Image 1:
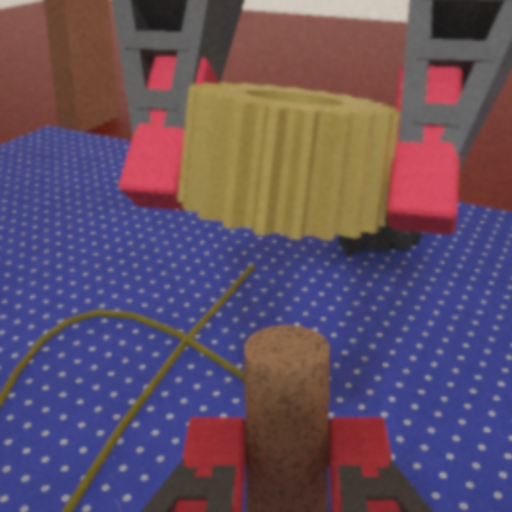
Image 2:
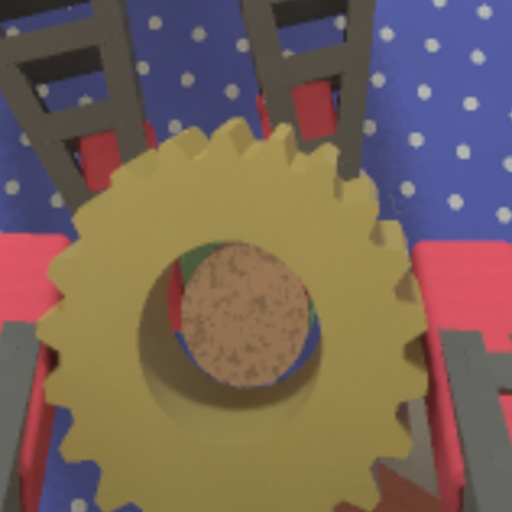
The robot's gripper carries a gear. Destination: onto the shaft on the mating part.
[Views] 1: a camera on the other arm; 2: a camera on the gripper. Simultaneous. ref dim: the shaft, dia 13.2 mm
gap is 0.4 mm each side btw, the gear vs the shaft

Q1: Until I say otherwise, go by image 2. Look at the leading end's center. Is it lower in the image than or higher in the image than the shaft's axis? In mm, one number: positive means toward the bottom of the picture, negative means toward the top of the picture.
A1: -2.8
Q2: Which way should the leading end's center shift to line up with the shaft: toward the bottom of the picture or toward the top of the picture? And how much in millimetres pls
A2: down, 2.8 mm
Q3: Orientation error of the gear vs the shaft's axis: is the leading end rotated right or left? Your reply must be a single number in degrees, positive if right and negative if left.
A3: 5
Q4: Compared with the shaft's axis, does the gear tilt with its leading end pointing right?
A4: yes
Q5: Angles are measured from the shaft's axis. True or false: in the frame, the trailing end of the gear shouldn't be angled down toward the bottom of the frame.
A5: True
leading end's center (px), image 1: (281, 206)
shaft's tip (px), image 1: (287, 347)
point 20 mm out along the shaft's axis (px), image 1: (287, 225)
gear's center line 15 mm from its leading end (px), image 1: (293, 102)
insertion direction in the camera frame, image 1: [0.00, 0.98, 0.21]
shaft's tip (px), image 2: (245, 314)
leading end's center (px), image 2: (246, 298)
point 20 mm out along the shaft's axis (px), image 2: (245, 331)
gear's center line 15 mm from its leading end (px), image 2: (230, 338)
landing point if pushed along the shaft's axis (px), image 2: (245, 284)
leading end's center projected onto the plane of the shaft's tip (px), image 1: (282, 357)
